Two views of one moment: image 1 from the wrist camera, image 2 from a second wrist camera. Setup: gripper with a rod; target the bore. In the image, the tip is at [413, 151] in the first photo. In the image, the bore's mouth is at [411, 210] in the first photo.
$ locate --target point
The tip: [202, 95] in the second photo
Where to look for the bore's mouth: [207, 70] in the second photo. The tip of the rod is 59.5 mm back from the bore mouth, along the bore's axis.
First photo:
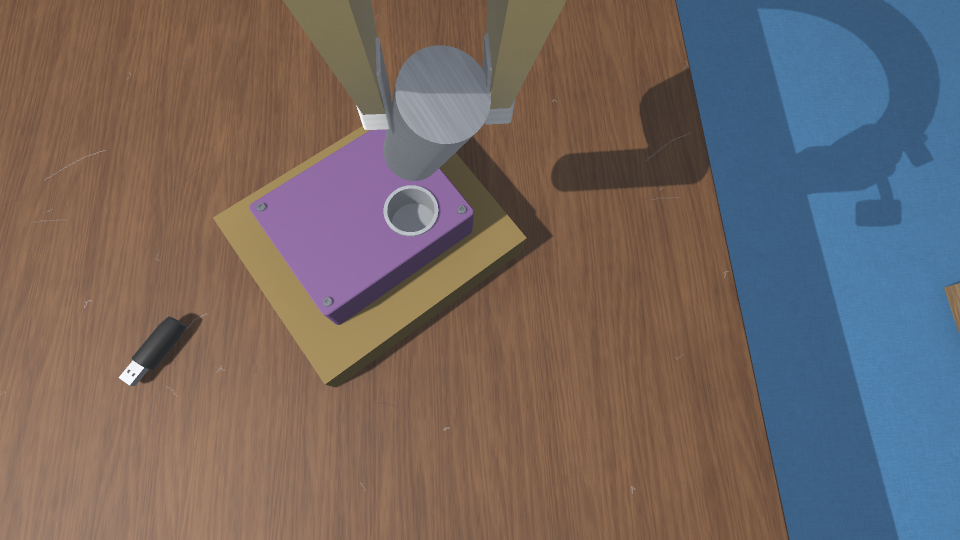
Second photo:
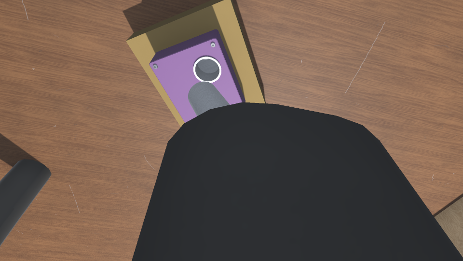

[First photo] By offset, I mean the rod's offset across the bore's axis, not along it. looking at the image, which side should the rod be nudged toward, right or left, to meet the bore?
left
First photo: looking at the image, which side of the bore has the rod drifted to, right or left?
right
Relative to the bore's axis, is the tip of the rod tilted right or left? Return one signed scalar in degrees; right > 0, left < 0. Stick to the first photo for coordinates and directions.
-6
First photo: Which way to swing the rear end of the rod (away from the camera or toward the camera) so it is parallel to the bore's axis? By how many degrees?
22 degrees away
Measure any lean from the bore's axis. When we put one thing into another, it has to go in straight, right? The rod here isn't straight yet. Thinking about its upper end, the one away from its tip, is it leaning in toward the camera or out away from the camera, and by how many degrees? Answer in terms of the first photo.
In toward the camera, 22 degrees.
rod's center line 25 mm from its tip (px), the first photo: [419, 139]
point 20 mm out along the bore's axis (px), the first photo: [407, 193]
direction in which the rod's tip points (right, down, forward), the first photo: [-0.22, -0.06, 0.97]
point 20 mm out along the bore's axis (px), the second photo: [205, 79]
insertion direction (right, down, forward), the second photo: [0.00, -0.63, 0.78]
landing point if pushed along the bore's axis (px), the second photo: [208, 64]
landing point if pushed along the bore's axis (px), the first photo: [422, 209]
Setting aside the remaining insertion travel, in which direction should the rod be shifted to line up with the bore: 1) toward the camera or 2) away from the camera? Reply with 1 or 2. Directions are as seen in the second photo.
2
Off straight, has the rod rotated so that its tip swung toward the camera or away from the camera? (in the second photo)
Away from the camera
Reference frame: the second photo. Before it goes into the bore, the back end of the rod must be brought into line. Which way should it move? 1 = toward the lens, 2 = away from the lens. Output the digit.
2
